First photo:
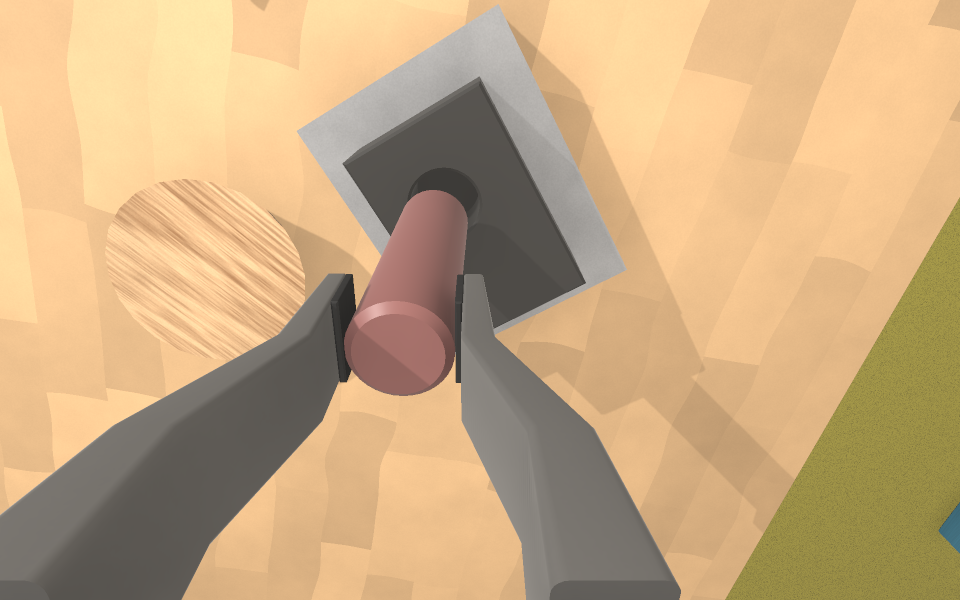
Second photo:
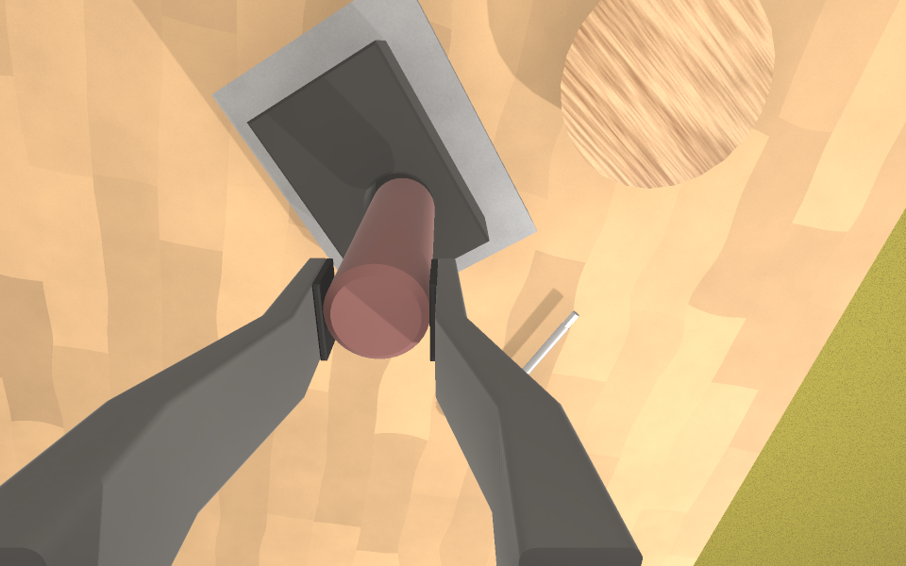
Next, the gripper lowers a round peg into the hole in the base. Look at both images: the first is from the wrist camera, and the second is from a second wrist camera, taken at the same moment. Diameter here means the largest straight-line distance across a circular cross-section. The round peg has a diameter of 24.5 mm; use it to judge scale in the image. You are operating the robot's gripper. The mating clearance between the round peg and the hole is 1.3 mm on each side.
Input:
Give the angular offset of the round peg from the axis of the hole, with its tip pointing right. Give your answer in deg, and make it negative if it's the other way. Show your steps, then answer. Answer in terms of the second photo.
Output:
Tip at (403, 207)
50 mm back along its center line: (392, 252)
If it were straight, that would be at (389, 256)
The difference has a component of 1.4 px right
At about 3.33 px/mm, that's 1.4 / 3.33 = 0.4 mm
Its back end leans asin(0.4 / 50) = 0° that way
So: 0
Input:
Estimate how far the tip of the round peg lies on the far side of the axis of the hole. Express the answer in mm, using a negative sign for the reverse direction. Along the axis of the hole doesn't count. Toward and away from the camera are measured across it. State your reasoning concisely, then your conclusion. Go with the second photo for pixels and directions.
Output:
The second photo: tip at (403, 207), hole at (398, 206)
The first photo: tip at (435, 220), hole at (444, 205)
Let g be the gap along the axis, d the offset away from the second photo's camera, and s the offset to the right in the second photo
s ≈ 2.1 mm
In the second photo it looks 0.1 mm out along the axis: 0.3 g + 0.95 d - 0.02 s = 0.1
In the first photo it looks 6.3 mm out along the axis: 0.27 g - 0.96 d - 0.1 s = 6.3
Solving: g = 11.6 mm, d = -3.5 mm
So: -3.5
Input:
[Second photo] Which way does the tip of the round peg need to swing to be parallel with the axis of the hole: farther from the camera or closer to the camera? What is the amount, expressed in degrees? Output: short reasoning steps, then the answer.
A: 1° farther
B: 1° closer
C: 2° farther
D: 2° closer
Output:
If it were straight, the round peg would be seen about 18° from end-on
It's seen about 16° from end-on
Its back end leans 18 - 16 = 2° closer to the camera, so its tip points farther from the camera
So: D
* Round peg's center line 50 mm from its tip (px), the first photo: (419, 275)
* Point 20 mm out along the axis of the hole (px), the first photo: (441, 220)
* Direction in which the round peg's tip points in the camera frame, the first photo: [0.01, -0.43, 0.90]
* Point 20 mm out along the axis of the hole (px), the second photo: (393, 221)
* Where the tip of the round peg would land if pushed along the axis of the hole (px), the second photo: (405, 199)
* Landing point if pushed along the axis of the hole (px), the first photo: (437, 212)
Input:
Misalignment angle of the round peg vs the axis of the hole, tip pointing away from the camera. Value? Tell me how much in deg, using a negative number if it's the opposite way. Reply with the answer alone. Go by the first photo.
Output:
-2
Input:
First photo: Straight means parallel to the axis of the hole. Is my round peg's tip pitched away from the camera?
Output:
No.
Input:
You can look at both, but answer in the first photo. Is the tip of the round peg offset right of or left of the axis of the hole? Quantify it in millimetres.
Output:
Left, 2.3 mm
